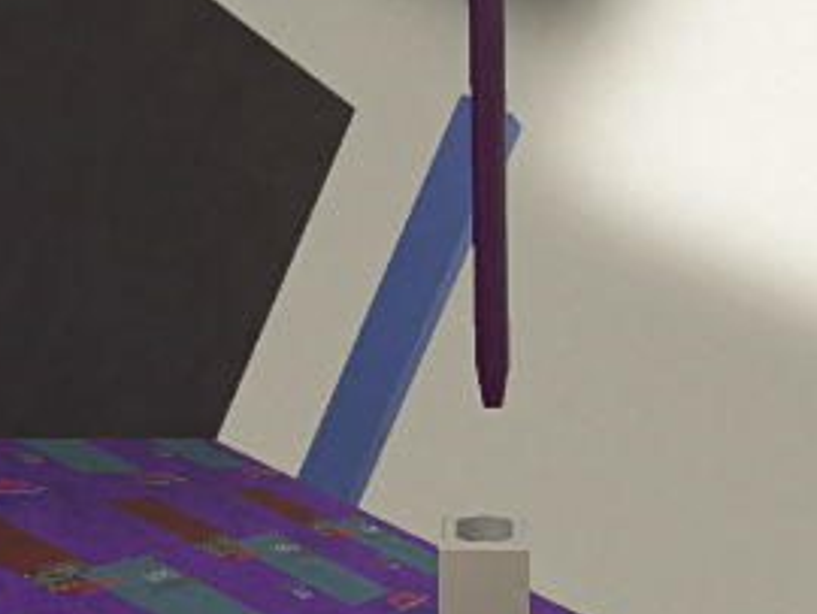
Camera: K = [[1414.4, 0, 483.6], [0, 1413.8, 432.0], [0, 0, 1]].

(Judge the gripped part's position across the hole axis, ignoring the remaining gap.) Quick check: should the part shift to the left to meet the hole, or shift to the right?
It should shift to the left.

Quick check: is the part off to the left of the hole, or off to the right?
It's off to the right.

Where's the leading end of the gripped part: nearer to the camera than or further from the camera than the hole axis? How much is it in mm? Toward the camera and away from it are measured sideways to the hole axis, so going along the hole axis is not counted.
Further, 1.3 mm

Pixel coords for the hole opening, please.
(484, 528)

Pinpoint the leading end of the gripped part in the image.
(492, 402)

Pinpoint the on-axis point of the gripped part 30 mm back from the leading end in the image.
(487, 75)

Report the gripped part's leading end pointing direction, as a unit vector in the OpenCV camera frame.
[0.02, 0.98, 0.22]

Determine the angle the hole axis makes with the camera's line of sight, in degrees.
77°

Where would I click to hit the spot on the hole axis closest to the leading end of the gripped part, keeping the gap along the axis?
(484, 404)

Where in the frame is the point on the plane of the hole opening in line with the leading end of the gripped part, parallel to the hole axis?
(492, 525)

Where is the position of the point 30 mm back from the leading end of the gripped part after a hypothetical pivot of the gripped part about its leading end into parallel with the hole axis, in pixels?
(492, 77)
